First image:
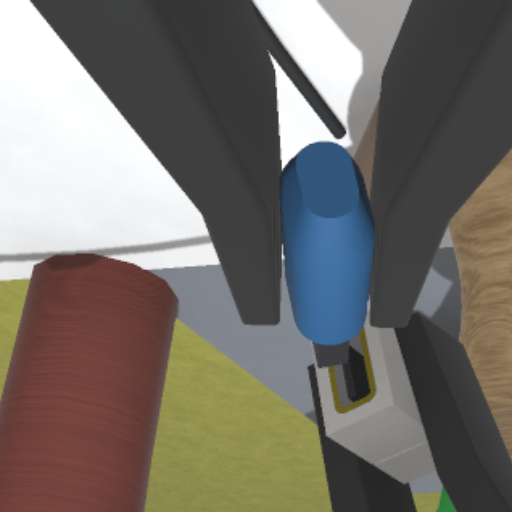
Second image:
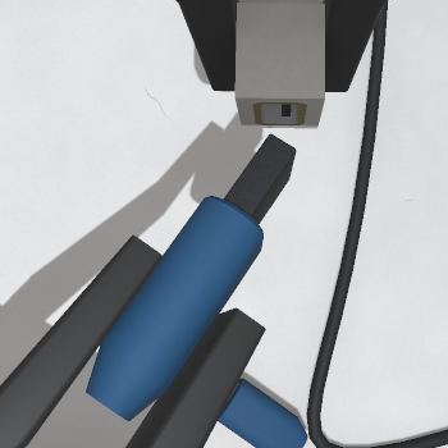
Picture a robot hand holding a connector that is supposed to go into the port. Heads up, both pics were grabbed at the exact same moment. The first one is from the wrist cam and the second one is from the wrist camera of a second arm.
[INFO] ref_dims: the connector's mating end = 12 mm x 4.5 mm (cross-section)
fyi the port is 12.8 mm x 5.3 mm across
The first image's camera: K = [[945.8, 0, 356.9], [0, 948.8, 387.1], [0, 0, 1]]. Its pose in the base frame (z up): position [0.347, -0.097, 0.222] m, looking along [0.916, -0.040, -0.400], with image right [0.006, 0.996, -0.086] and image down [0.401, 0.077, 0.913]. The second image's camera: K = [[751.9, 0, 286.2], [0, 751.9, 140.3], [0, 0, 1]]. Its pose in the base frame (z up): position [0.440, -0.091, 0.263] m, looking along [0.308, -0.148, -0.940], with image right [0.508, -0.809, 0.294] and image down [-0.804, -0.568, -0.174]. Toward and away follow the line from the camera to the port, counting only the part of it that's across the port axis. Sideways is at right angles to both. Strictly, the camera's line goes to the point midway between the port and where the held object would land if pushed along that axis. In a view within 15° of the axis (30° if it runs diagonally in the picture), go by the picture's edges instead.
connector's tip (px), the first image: (324, 329)
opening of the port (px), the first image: (349, 365)
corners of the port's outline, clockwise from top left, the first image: (328, 338), (357, 324), (371, 394), (341, 408)
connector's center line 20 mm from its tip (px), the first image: (325, 267)
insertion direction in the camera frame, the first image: [0.53, 0.38, 0.76]
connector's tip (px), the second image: (280, 156)
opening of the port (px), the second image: (279, 114)
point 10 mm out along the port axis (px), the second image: (279, 184)
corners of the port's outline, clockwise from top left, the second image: (260, 103), (299, 104), (297, 124), (262, 123)
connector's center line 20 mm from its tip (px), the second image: (202, 269)
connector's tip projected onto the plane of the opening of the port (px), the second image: (280, 120)
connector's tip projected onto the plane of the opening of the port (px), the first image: (344, 344)
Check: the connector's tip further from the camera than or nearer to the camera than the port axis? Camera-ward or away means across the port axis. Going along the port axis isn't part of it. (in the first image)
further
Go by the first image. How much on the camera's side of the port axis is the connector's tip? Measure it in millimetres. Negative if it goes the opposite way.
-3.4
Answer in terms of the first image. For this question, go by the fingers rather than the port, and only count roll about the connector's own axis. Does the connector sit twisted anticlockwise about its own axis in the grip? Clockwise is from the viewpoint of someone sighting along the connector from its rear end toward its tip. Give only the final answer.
yes
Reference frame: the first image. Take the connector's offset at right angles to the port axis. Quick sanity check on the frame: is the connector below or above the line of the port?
Above
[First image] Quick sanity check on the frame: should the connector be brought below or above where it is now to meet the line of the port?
Below
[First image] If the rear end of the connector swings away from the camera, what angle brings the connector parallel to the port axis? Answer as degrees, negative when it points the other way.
30
